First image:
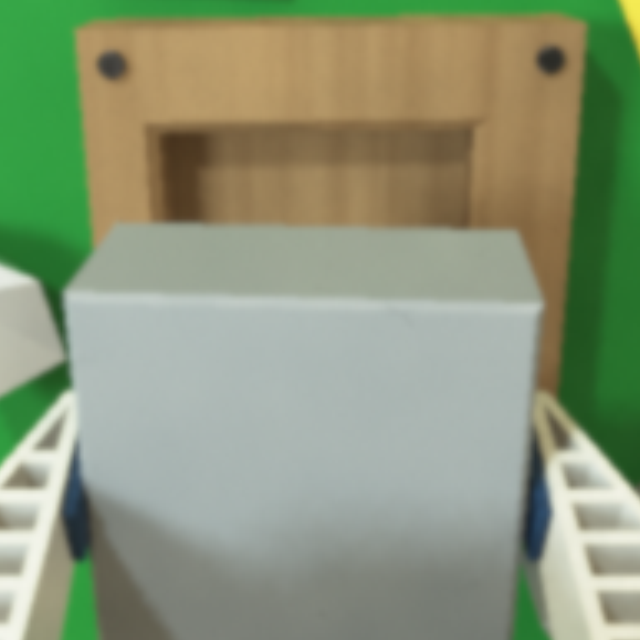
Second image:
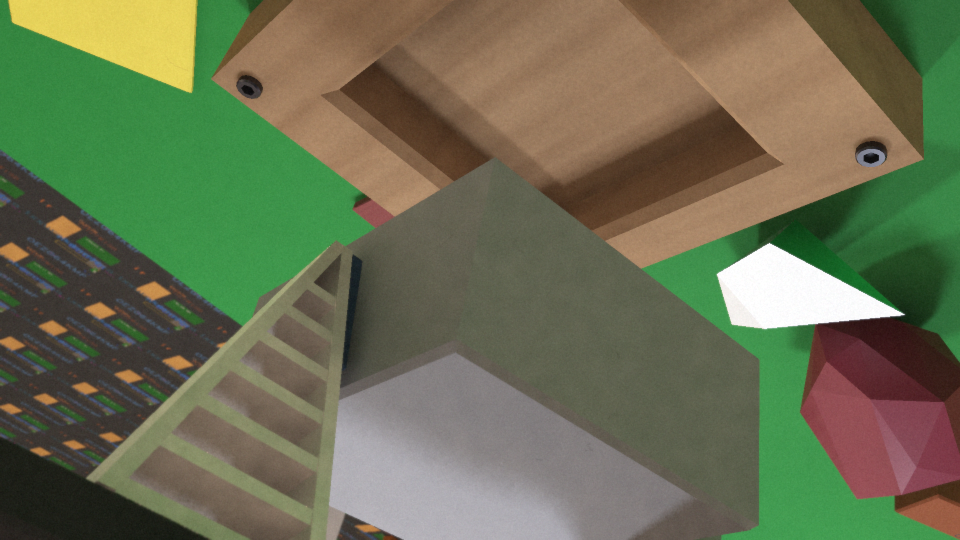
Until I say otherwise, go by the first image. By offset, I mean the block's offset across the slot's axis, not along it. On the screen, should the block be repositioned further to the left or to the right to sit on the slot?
It should be repositioned further to the right.
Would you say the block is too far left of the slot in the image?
Yes
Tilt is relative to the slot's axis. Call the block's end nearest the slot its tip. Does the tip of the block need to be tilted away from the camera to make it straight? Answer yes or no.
yes
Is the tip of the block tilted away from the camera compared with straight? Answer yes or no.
no
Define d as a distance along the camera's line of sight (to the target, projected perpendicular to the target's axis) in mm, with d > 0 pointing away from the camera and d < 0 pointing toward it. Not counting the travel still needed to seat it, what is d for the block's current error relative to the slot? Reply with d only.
3
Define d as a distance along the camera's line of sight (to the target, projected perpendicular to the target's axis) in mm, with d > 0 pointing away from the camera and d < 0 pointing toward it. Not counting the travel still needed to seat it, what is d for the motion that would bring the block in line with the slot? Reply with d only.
-3
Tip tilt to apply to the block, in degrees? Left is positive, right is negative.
+4°
